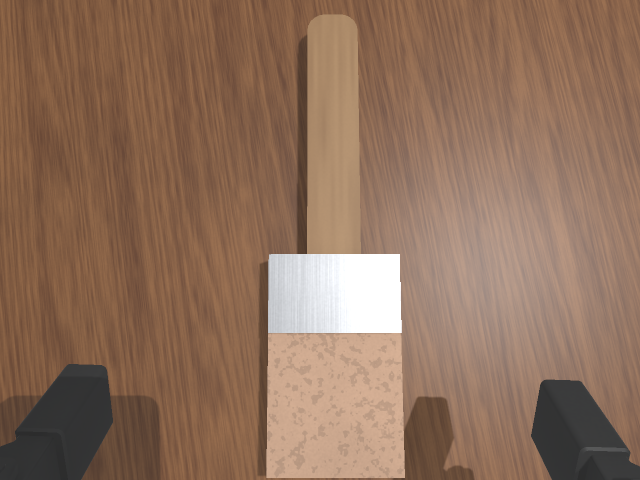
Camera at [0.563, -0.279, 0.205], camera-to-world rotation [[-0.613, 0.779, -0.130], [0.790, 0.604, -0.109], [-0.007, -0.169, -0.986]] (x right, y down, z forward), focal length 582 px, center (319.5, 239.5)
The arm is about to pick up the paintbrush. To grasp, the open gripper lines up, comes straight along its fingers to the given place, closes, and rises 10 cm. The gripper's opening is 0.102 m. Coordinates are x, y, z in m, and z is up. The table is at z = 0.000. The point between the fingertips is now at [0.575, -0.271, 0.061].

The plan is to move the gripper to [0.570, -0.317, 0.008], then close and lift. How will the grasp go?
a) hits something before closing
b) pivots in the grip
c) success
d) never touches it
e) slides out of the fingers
a
